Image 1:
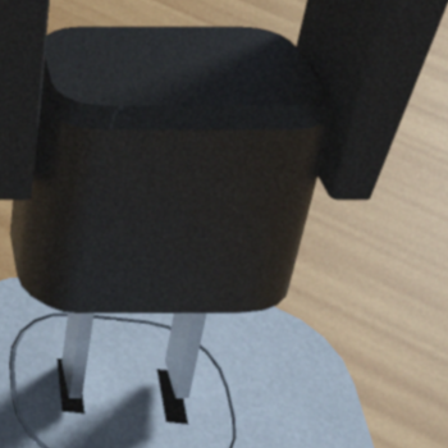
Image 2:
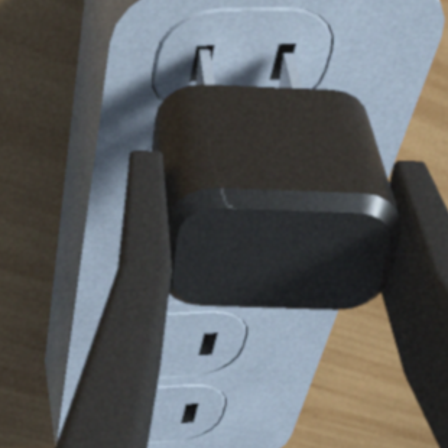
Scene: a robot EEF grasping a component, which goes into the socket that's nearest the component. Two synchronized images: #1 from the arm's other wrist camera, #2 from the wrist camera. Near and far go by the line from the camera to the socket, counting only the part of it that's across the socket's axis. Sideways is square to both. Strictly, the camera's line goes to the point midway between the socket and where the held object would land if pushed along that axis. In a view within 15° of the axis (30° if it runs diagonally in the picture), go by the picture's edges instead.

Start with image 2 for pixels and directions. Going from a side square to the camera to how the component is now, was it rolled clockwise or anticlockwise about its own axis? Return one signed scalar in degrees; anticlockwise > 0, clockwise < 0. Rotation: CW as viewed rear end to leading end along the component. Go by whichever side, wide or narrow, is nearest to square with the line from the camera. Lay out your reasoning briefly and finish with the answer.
Across its leading end, its midline runs from (197, 66) to (290, 70)
Square to the camera, that would run from (197, 77) to (290, 59)
So it's rolled about 16° clockwise
Answer: -16
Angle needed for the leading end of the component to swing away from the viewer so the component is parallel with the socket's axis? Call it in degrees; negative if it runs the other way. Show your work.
If it were straight, the component would be seen about 46° from end-on
It's seen about 33° from end-on
Its rear end leans 46 - 33 = 13° toward the viewer, so its leading end points away from the viewer
Answer: -13
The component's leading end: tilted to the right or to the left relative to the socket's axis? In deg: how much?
3° right
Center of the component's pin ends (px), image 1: (123, 381)
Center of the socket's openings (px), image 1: (121, 390)
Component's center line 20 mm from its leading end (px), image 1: (145, 252)
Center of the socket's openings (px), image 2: (242, 62)
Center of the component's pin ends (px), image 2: (244, 68)
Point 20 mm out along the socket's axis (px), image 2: (270, 159)
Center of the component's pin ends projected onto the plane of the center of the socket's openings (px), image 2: (242, 61)
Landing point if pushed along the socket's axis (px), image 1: (120, 388)
